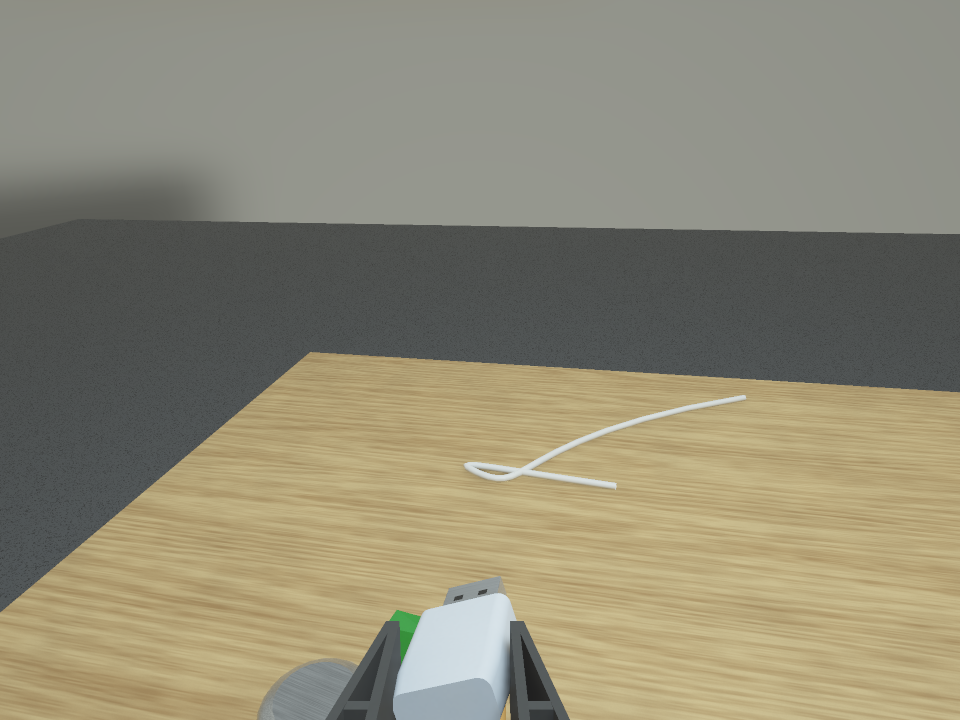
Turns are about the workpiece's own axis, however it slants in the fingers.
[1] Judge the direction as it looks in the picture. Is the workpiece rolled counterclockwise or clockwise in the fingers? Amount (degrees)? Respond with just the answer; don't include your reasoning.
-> 18° counterclockwise

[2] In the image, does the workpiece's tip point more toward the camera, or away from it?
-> Away

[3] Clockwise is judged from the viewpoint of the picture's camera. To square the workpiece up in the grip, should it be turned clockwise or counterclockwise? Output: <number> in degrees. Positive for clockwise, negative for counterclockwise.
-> +18

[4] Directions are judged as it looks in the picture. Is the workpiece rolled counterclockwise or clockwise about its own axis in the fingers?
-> Counterclockwise
